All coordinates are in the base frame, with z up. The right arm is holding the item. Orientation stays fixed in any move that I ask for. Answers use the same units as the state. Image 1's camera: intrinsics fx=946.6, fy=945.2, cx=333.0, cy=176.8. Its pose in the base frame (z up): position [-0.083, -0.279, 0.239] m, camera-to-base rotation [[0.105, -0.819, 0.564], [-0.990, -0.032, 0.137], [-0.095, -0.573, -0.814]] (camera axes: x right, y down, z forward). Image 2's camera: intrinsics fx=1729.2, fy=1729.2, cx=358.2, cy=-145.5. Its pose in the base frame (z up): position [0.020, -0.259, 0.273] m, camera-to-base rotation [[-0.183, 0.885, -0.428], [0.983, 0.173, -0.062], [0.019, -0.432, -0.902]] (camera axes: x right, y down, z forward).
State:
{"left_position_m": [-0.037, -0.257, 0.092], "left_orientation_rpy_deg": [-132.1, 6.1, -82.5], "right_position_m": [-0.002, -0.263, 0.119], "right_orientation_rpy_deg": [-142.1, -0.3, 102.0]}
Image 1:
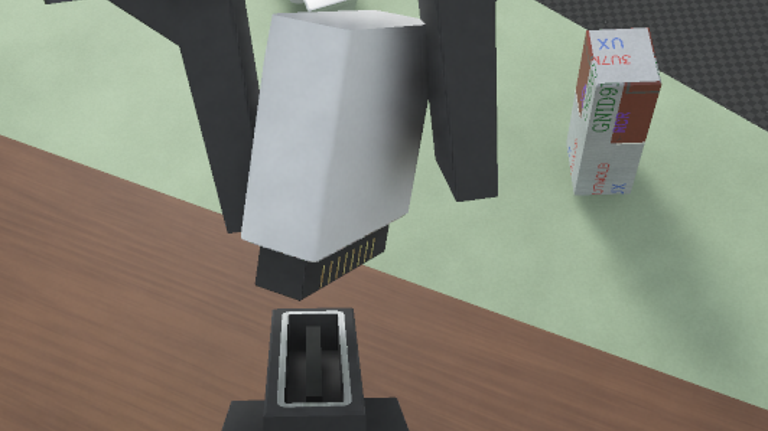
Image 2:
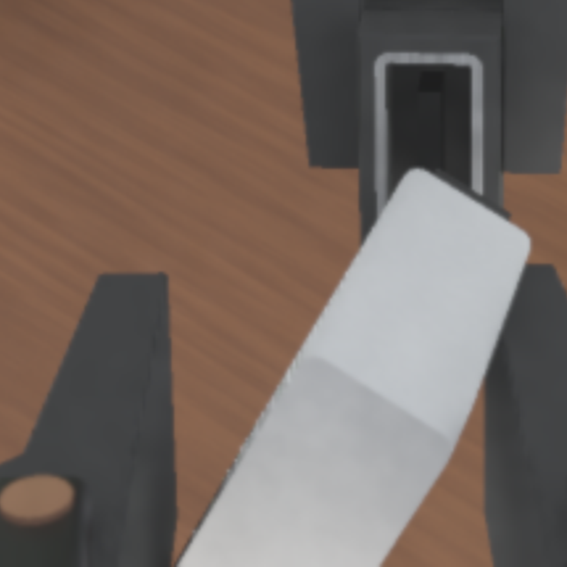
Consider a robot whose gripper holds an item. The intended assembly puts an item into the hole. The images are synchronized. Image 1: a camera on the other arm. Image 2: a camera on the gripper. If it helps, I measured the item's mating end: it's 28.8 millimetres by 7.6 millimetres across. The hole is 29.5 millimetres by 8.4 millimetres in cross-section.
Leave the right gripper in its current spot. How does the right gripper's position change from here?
[0.000, 0.000, 0.000]
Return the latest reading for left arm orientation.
[-132.1, 6.1, -82.5]
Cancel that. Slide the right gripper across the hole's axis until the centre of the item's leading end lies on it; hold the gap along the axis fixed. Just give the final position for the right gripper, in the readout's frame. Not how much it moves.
[-0.006, -0.262, 0.122]
